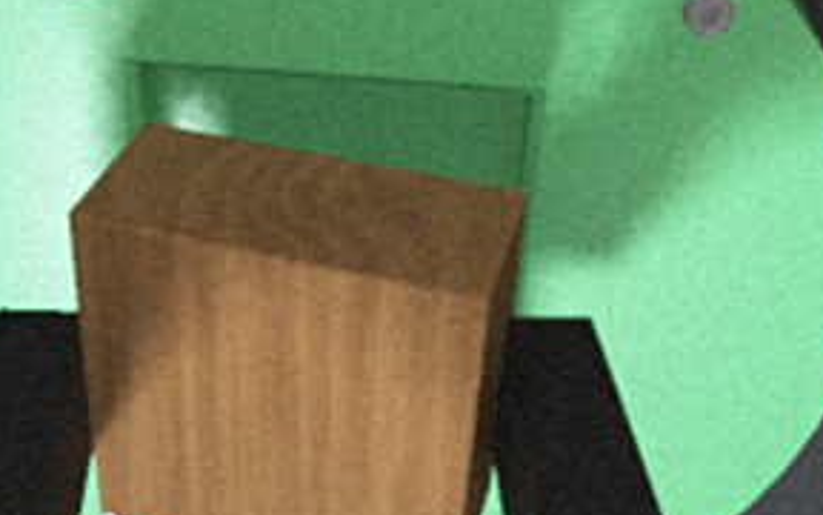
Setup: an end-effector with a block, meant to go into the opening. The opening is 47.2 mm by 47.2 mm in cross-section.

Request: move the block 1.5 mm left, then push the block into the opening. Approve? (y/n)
No. Tilt the block's tail end 11.1° right and 2.3° closer to the camera, pivoting on its leading end. Then make that move, and push it straight in.

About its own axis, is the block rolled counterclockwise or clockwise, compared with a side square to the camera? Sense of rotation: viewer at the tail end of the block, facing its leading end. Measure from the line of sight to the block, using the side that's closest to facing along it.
Counterclockwise

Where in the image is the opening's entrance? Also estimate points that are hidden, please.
(326, 252)

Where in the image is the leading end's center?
(327, 313)

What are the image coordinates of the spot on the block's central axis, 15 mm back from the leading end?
(285, 392)

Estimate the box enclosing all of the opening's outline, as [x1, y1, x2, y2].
[135, 71, 532, 409]

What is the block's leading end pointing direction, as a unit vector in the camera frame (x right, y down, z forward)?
[0.31, -0.49, 0.82]

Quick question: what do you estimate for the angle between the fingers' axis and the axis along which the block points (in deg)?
18.5

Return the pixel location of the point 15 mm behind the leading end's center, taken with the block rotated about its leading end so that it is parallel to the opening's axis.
(311, 394)

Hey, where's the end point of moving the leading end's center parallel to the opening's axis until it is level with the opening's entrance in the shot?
(338, 253)
